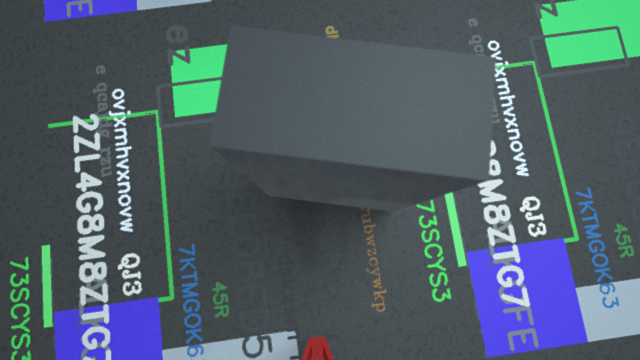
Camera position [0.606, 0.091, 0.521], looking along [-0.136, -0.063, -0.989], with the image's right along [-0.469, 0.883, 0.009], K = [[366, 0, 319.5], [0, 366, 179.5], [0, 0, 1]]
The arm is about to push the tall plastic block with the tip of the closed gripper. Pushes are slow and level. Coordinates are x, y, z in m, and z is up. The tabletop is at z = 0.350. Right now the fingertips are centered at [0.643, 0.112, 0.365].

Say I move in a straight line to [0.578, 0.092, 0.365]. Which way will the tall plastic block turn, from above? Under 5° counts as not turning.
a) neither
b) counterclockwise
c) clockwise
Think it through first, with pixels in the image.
The push goes from [317, 342] to [348, 177].
In the image, it goes mostly up.
The center of mass is at [340, 152]. Projected to the push's height, it's at [335, 169].
The push's line passes right of the center of mass.
Pushing up, right of the center of mass, turns it counterclockwise.
Answer: b

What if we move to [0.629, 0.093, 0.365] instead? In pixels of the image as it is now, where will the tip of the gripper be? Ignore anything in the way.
[293, 289]

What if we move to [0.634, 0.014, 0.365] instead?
[122, 207]
